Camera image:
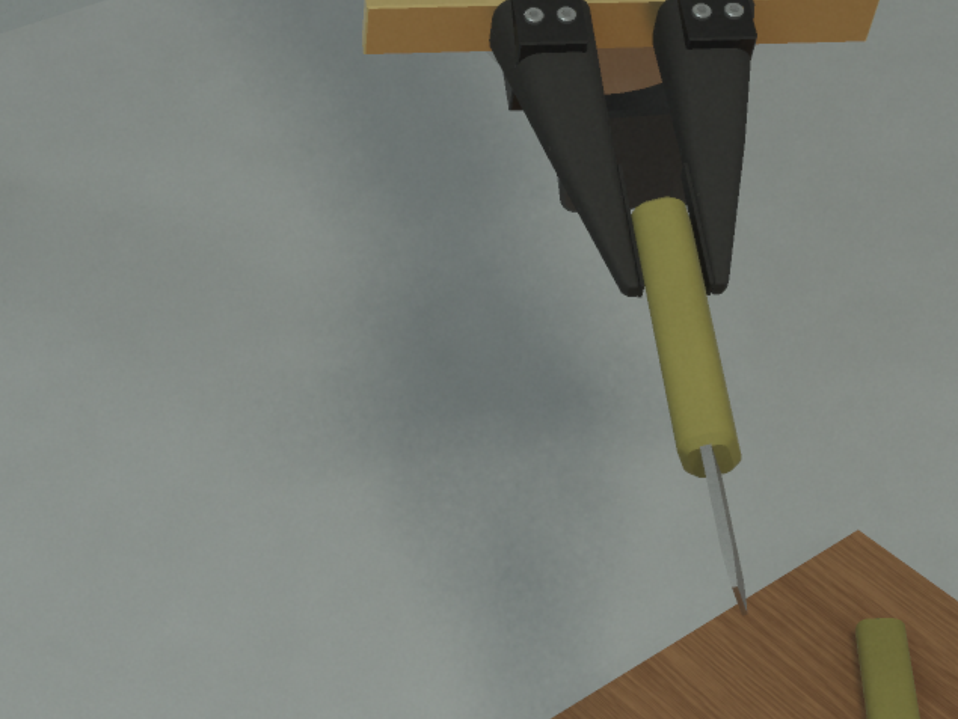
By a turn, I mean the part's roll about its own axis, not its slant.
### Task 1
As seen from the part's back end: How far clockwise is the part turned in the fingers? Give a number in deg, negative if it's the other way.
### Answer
19.8
